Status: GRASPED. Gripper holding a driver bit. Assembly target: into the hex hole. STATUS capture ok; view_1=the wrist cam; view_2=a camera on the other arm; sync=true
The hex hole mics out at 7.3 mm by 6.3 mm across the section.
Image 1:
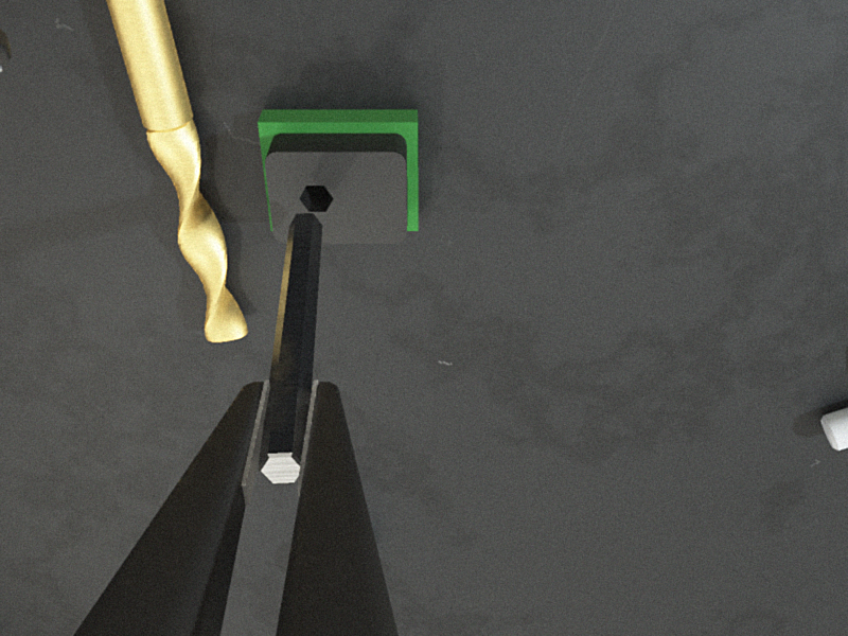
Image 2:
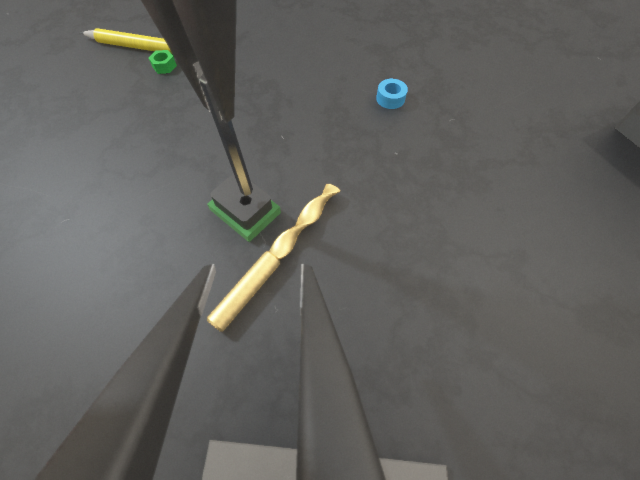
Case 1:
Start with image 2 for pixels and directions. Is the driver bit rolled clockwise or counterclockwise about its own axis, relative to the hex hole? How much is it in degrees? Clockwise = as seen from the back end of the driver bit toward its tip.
0°

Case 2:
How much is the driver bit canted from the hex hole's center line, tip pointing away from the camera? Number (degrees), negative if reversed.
-3

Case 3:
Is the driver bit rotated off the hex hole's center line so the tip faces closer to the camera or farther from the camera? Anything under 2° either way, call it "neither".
closer

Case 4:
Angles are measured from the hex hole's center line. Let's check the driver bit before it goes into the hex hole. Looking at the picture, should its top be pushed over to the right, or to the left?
Right

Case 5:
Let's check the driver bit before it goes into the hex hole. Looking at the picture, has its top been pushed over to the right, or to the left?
Left

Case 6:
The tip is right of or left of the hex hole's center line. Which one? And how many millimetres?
right, 2.1 mm

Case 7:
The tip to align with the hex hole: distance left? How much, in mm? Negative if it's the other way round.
2.1
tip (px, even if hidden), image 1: [306, 224]
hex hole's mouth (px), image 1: [316, 198]
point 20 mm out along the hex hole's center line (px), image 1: [305, 249]
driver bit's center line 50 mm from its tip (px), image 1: [290, 385]
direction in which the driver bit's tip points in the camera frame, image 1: [-0.06, -0.59, 0.80]
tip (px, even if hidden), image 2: [247, 191]
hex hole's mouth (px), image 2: [245, 200]
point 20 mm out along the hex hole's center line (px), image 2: [238, 177]
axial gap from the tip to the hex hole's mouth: 8.1 mm
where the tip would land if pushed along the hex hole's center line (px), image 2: [249, 199]
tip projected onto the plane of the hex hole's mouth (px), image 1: [310, 205]

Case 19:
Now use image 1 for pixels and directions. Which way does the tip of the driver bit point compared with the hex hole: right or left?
Left
